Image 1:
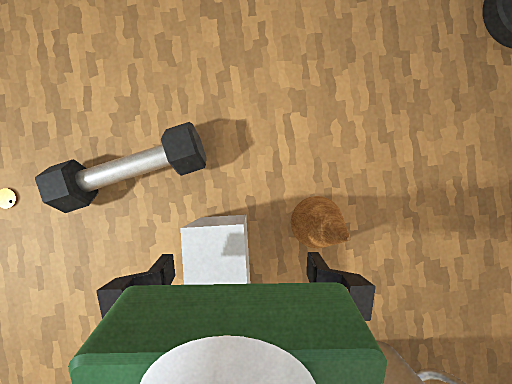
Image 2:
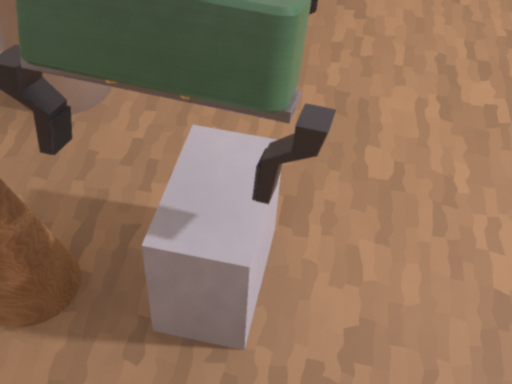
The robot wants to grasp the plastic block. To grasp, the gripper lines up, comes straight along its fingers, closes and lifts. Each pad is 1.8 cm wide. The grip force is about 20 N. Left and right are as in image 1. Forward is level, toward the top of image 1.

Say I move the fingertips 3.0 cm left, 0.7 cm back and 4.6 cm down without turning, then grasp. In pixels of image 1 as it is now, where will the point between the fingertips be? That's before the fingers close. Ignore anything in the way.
(211, 256)

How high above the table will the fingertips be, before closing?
6.4 cm

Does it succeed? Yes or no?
Yes

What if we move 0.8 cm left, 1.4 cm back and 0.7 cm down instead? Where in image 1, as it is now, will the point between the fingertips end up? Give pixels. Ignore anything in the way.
(231, 279)

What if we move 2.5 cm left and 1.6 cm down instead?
(211, 258)

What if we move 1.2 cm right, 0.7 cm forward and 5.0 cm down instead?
(255, 240)
